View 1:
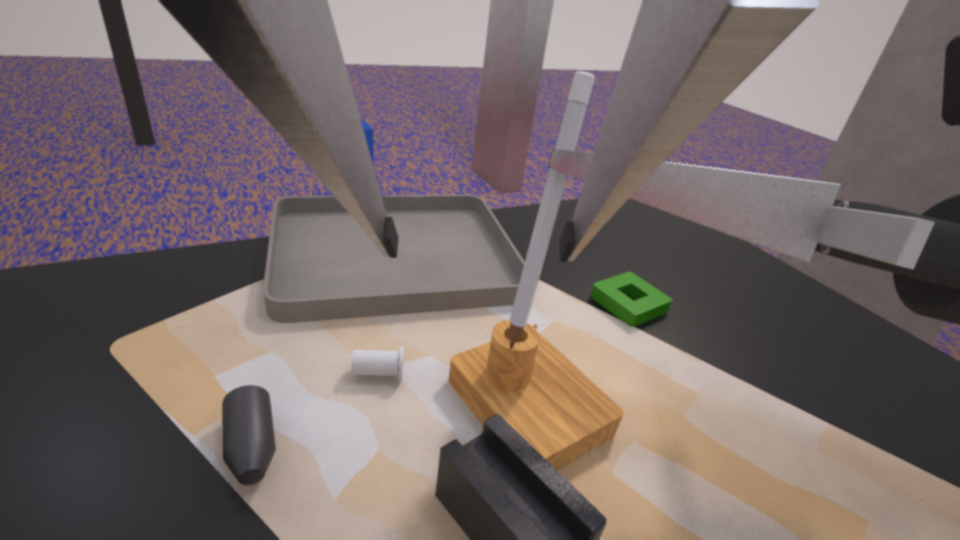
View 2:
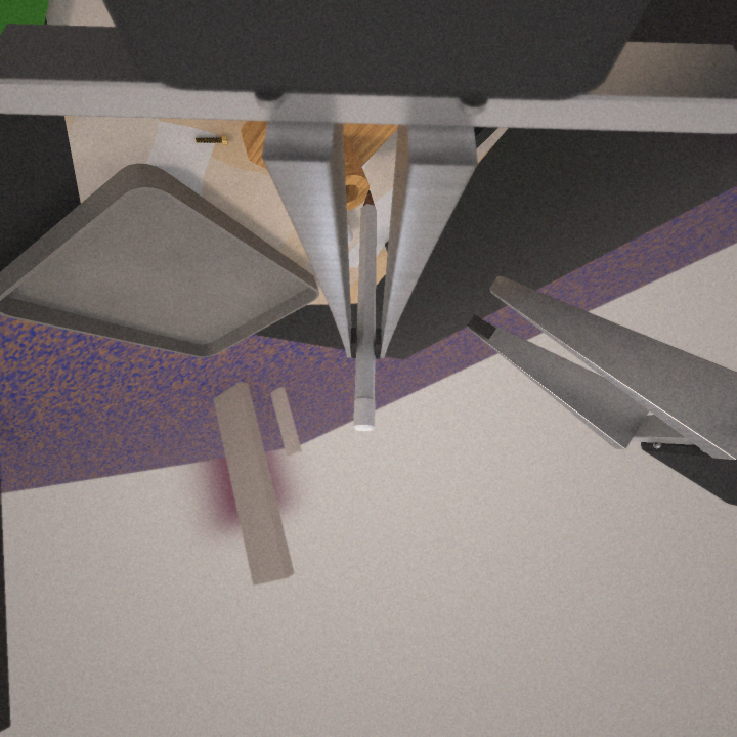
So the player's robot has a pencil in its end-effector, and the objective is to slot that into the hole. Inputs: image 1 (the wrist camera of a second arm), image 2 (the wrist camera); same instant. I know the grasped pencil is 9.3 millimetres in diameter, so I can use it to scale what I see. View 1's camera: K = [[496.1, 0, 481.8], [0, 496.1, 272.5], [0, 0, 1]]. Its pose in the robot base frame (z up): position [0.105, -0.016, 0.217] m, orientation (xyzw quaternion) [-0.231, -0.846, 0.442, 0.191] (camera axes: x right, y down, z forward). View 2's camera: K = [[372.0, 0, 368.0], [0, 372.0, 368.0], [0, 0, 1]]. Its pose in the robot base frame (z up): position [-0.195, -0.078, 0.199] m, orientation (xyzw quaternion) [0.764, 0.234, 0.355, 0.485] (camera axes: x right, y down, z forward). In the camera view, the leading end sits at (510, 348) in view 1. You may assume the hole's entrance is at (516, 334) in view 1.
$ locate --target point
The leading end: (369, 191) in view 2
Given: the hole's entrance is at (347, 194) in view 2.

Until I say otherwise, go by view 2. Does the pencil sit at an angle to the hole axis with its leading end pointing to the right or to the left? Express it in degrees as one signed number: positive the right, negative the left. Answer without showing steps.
18
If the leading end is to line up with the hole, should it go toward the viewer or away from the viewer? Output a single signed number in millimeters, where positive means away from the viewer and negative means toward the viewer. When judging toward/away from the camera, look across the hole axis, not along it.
-4.7
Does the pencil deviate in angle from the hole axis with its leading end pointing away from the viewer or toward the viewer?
Away
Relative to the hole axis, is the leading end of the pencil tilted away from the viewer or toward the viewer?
Away
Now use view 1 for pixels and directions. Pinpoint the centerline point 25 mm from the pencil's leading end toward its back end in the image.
(523, 303)
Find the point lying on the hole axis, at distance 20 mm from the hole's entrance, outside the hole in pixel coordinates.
(522, 304)
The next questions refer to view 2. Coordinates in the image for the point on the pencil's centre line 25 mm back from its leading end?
(368, 225)
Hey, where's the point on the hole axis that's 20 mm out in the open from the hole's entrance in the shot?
(358, 222)
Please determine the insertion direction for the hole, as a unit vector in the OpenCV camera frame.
[-0.31, -0.91, 0.28]
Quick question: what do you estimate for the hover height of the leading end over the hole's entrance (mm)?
0.3
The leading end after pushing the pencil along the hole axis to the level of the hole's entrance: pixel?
(369, 190)
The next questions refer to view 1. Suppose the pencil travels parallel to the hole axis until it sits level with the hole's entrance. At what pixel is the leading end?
(510, 349)
